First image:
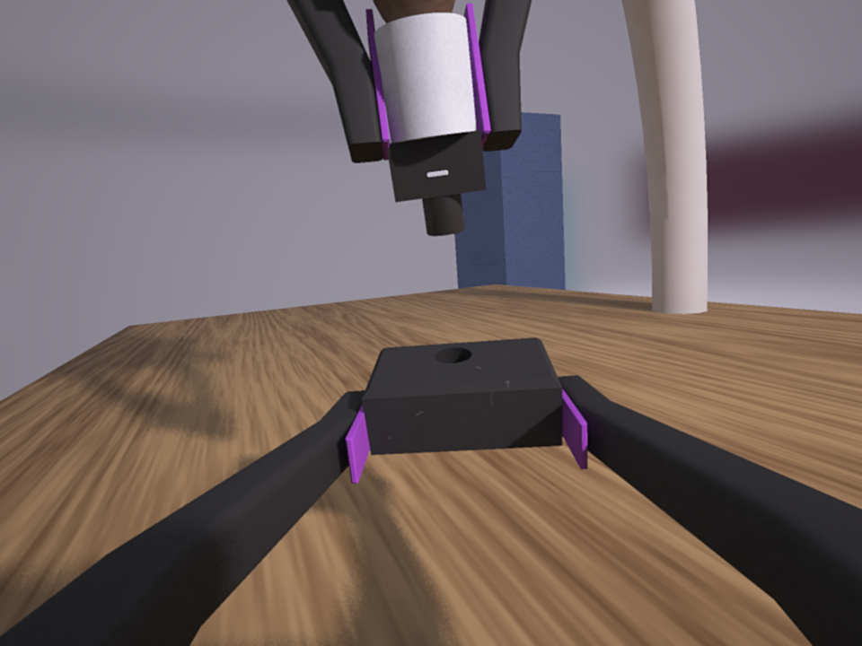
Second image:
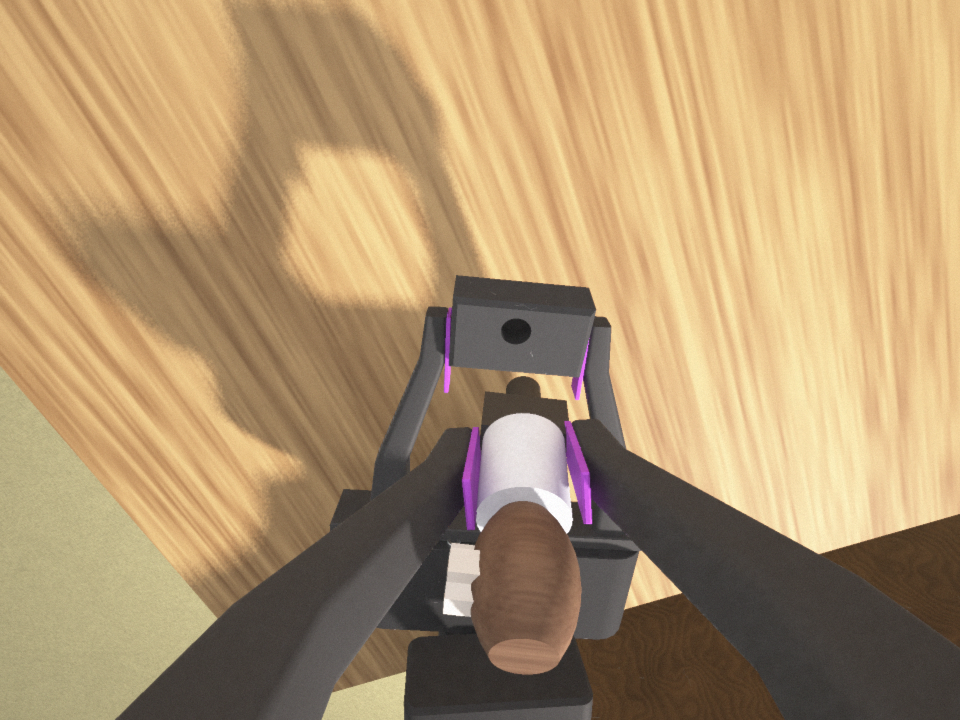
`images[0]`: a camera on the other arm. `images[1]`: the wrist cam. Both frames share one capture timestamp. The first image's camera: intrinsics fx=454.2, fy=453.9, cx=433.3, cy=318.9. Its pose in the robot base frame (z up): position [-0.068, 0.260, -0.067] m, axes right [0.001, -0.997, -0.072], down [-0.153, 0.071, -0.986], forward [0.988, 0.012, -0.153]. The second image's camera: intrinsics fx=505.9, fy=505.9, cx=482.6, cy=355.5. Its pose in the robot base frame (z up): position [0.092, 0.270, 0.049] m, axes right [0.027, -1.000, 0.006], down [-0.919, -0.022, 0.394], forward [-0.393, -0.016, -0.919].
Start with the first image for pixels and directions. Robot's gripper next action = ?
Tilt the gripped fitting's back end 2 deg right, pivoting on its leading end. Move the gripped fitting 0.8 mm left and 1.3 mm towards the camera. Then guide it straight in.
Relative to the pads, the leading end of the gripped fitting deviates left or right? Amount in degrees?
right, 3 deg
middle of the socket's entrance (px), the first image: (453, 355)
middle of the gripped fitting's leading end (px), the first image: (445, 232)
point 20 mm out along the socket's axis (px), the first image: (446, 275)
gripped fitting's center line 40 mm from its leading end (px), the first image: (419, 26)
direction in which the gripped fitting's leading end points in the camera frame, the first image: [0.14, 0.93, 0.33]
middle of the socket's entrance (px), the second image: (516, 331)
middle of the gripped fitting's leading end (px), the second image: (523, 389)
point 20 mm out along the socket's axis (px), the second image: (518, 370)
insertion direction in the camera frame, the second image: [0.02, -0.56, 0.83]
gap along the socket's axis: 29.6 mm
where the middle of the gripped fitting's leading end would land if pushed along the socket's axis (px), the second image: (519, 328)
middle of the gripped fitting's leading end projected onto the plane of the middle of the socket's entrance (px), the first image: (456, 352)
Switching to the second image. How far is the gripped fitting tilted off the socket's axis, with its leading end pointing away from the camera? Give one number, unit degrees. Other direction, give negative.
1
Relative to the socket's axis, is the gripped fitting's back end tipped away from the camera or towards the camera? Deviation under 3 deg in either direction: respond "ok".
ok
